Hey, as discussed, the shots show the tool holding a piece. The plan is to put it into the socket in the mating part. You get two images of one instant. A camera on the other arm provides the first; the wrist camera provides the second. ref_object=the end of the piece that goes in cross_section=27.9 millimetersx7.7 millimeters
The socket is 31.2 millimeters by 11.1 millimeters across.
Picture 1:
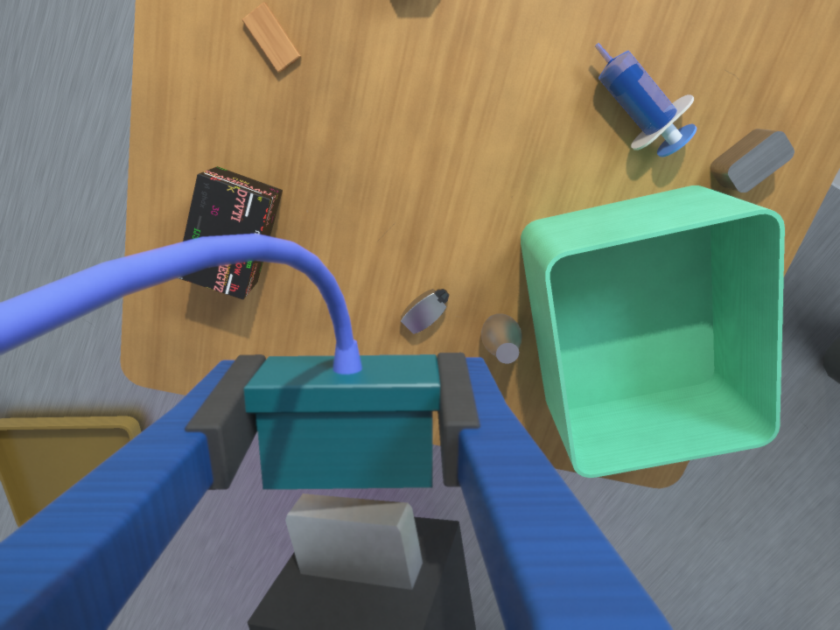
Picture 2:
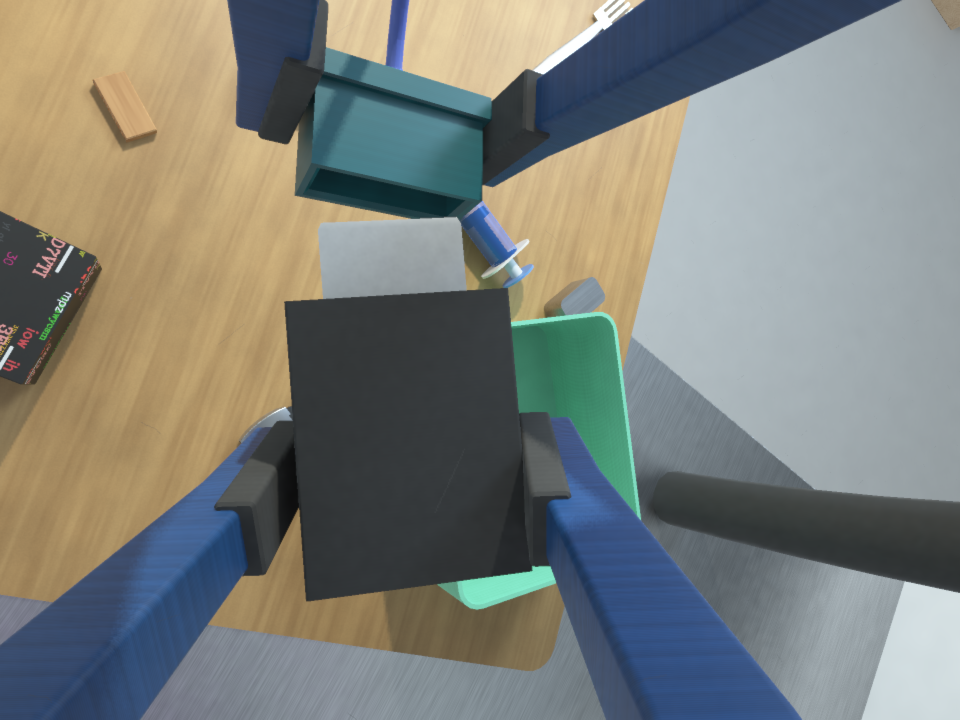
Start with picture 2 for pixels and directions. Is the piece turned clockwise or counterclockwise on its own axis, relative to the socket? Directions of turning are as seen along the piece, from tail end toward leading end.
Counterclockwise
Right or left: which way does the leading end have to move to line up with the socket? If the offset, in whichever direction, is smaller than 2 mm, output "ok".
ok
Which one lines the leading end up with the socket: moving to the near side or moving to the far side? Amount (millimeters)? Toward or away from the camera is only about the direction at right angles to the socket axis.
Far side, 4 mm
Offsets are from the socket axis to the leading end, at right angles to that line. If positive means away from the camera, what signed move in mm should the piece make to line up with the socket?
+4 mm
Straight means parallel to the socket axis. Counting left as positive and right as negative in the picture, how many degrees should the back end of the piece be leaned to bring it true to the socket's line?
6.1°
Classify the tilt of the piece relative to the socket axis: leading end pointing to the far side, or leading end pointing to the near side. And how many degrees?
Near side, 7.4°
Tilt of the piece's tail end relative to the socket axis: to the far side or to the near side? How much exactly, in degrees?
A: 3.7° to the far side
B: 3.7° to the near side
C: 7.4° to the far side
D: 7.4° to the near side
C
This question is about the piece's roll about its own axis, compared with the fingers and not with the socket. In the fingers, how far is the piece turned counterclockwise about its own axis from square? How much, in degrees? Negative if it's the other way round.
-9.5
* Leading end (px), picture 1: [346, 508]
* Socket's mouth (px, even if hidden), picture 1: [351, 469]
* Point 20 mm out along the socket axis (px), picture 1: [355, 545]
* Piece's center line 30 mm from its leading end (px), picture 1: [371, 610]
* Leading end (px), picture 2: [389, 224]
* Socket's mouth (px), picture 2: [389, 198]
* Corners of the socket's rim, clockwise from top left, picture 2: [321, 170], [467, 202], [446, 221], [308, 193]
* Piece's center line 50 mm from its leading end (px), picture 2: [409, 472]
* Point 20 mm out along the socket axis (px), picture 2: [386, 289]
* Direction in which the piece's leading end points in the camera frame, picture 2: [-0.08, -1.00, 0.04]
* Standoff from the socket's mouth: 8 mm
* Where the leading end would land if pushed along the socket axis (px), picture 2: [390, 190]
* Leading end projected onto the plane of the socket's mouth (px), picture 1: [345, 478]
